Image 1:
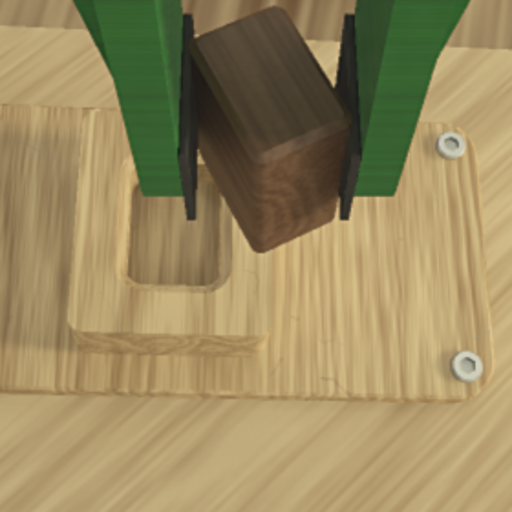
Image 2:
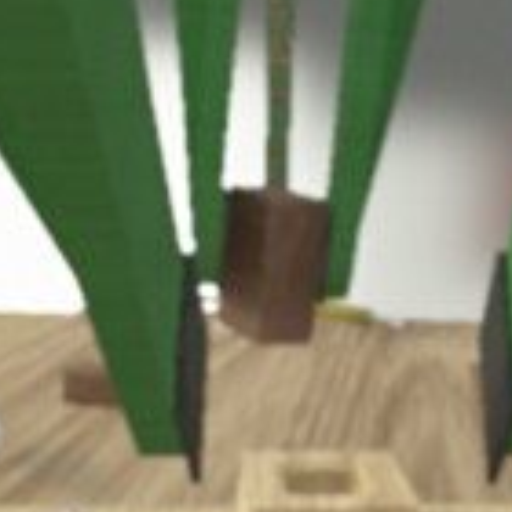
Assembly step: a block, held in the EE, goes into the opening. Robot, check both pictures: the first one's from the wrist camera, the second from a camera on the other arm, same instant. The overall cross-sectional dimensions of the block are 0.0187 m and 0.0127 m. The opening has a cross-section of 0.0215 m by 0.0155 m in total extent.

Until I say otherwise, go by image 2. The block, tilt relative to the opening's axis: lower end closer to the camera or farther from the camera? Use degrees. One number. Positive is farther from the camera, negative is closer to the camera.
4

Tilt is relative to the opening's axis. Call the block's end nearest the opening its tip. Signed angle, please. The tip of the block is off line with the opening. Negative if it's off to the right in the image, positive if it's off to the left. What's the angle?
5°

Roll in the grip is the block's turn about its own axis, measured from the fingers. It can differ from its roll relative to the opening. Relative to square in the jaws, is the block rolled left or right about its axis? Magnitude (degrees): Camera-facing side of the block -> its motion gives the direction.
right, 27°

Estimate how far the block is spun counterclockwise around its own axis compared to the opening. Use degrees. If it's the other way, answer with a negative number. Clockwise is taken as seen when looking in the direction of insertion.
27

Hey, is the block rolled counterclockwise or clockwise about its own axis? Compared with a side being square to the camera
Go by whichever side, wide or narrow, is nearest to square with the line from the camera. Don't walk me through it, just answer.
counterclockwise

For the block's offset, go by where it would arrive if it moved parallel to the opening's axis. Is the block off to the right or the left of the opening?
It's off to the left.

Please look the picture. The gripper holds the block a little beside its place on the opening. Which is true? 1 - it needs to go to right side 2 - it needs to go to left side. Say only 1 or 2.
1

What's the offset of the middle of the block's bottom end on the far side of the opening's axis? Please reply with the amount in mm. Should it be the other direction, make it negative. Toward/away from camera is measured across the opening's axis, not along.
3.6

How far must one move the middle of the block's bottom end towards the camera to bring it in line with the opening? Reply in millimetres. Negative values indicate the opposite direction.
3.6
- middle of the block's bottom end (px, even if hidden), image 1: (266, 184)
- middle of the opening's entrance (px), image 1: (174, 219)
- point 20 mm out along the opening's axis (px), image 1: (176, 172)
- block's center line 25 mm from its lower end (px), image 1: (268, 89)
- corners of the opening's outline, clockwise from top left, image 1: (130, 157), (223, 161), (220, 283), (123, 280)
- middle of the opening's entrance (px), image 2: (324, 476)
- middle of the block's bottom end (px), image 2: (263, 334)
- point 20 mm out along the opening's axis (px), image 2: (327, 379)
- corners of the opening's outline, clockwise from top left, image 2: (282, 461), (356, 461), (370, 493), (289, 493)
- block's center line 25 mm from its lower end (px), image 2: (276, 206)
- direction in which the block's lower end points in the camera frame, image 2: [-0.12, 0.94, 0.32]
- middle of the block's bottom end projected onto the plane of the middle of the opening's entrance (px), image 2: (260, 470)
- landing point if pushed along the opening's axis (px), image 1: (250, 248)

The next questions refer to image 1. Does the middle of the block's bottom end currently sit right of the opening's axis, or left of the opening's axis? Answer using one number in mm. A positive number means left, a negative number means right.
-12.9

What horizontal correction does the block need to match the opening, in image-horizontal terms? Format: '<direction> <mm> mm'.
left 12.9 mm

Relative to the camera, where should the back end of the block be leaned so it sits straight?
Toward the camera

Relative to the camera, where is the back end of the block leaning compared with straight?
Away from the camera
